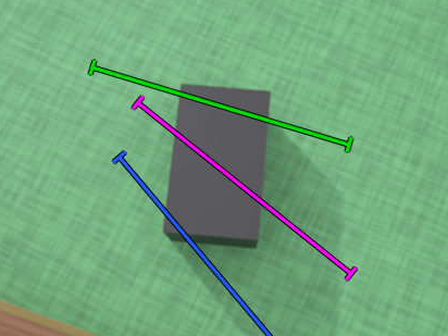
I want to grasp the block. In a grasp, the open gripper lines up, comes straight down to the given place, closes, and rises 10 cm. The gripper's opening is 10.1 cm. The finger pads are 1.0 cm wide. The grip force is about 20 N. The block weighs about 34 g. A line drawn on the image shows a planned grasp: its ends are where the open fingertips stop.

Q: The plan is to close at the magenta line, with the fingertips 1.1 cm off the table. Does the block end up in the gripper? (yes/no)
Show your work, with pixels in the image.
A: Open fingertips: (137, 102) and (351, 273)
Way in: clear.
The fingers overlap it by 1.1 cm from their tips.
Width at the pads: 4.1 cm
Once gripped, the pads press on it about 15° from head-on.
Weight: about 34 g
Center of mass: (219, 168), 0.0 cm horizontally from the middle of where it's gripped
The pads can hold that.
Answer: yes
